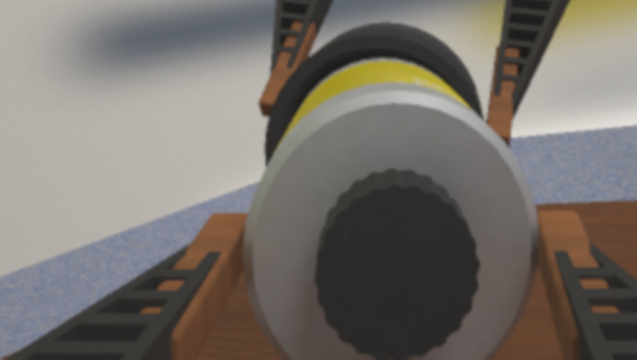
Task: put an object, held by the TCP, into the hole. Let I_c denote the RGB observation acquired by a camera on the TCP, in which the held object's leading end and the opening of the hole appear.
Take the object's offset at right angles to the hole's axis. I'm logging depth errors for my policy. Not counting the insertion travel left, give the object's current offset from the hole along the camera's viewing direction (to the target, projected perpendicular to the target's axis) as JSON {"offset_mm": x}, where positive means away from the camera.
{"offset_mm": -2.7}

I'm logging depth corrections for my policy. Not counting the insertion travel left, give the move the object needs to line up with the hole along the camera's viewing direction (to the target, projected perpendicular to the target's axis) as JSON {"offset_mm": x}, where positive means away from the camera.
{"offset_mm": 2.7}

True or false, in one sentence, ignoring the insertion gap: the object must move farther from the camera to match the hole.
True, it must move farther from the camera.

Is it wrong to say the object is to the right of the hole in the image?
No

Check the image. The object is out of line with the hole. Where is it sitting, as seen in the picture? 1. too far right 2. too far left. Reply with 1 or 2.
1

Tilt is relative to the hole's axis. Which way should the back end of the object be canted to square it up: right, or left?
It should be canted left.

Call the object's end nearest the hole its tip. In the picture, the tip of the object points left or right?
left

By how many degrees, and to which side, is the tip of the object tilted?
5.2° to the left

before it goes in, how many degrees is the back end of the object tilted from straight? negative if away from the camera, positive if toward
+5.9°
